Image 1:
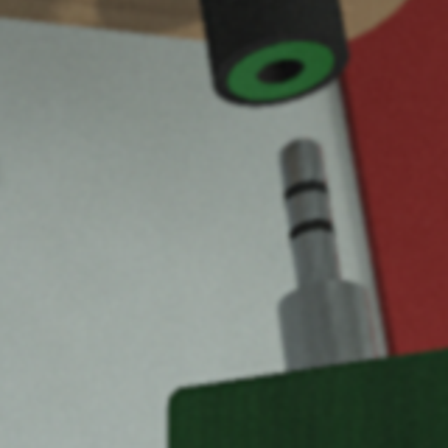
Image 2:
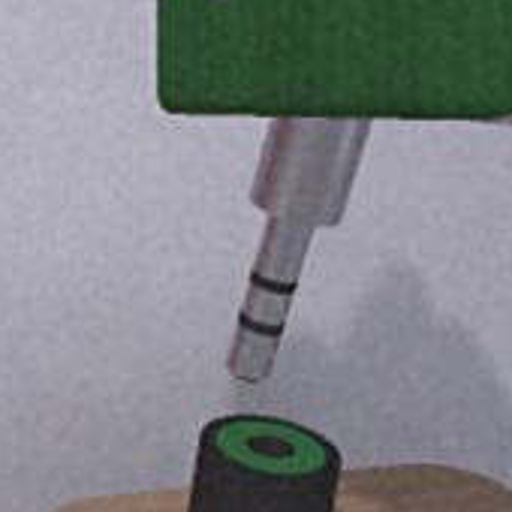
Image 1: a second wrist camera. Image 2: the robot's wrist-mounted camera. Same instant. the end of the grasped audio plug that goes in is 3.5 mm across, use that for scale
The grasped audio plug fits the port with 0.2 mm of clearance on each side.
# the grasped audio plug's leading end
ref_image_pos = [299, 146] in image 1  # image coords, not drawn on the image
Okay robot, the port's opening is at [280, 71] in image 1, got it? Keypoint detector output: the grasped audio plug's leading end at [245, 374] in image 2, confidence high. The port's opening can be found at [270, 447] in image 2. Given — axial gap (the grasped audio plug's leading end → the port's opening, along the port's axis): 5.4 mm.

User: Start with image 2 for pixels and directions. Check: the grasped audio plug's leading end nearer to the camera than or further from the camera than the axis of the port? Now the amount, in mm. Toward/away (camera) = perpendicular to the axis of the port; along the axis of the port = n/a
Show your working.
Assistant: Image 2: tip at [245, 374], port at [270, 447]
Image 1: tip at [299, 146], port at [280, 71]
Let g be the gap along the axis, d the offset away from image 2's camera, and s the offset to the right in image 2
s ≈ -2.8 mm
In image 2 it looks 5.0 mm out along the axis: 0.9 g + 0.44 d + 0.01 s = 5.0
In image 1 it looks 0.4 mm across the axis (right is positive): -0.95 d - 0.32 s = 0.4
Solving: g = 5.3 mm, d = 0.5 mm
Final answer: Further, 0.5 mm
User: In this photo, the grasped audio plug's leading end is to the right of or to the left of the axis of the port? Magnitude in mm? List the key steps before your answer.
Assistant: Tip at [245, 374], port at [270, 447]
Gap along the axis ≈ 5.4 mm
Pushed straight in, it lands at [235, 437]
Its miss has a component of 36.6 px to the left
Scale that way ≈ 13.3 px/mm
Offset = 36.6 / 13.3 = 2.8 mm
Final answer: Left, 2.8 mm
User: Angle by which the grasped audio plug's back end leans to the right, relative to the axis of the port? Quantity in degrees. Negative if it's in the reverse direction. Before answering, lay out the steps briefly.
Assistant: Tip at [245, 374]
20 mm back along its center line: [317, 131]
If it were straight, that would be at [287, 124]
The difference has a component of 30.6 px to the right
At about 14.19 px/mm, that's 30.6 / 14.19 = 2.2 mm
Its back end leans asin(2.2 / 20) = 6° that way, so its tip points to the left
Final answer: +6
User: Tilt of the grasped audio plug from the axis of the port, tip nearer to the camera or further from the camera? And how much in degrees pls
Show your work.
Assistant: If it were straight, the grasped audio plug would be seen about 66° from end-on
It's seen about 65° from end-on
Its back end leans 66 - 65 = 1° nearer to the camera, so its tip points further from the camera
Final answer: Further, 1 deg
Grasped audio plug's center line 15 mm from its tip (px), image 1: [323, 313]
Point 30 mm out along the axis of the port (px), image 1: [340, 429]
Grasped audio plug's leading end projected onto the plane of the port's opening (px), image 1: [288, 86]
